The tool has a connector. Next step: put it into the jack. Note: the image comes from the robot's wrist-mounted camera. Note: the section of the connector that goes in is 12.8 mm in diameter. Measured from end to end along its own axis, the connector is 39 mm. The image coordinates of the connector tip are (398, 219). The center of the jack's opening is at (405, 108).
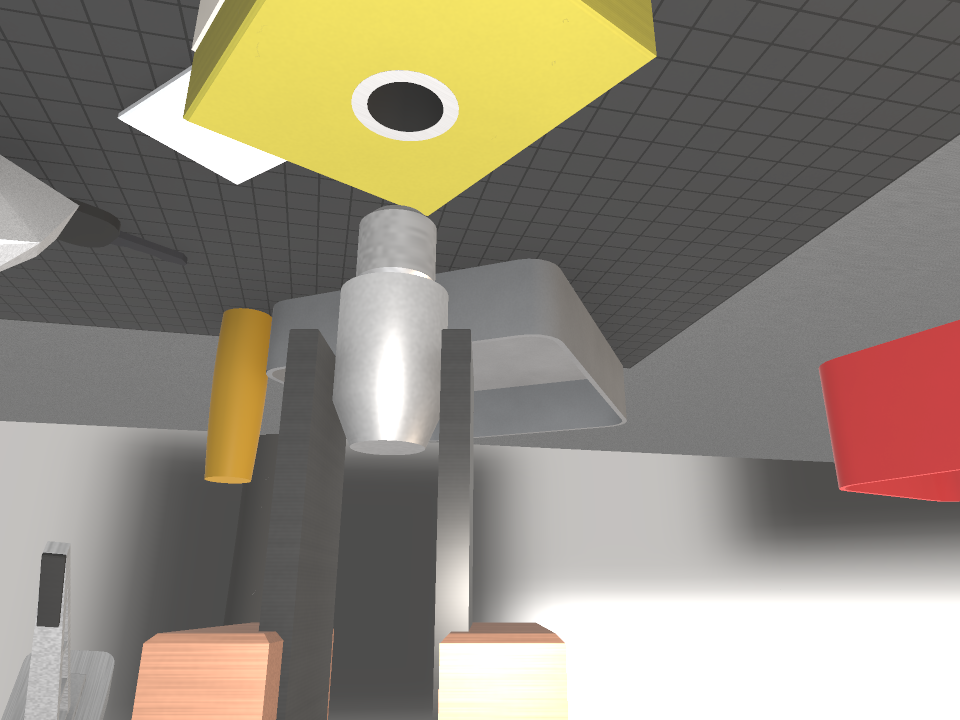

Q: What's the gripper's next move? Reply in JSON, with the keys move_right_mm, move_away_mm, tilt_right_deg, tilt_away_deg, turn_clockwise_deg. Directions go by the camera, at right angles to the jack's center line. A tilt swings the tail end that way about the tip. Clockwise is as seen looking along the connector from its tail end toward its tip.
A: {"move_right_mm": 0.2, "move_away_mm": -0.1, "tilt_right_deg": 0, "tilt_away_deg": 0, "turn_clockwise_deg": 0}
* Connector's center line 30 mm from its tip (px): (390, 391)
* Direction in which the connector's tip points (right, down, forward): [0.00, -0.94, 0.34]
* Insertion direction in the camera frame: [0.00, -0.94, 0.34]
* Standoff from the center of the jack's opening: 22.5 mm
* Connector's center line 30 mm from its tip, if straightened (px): (390, 390)
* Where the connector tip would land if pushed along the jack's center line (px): (404, 108)
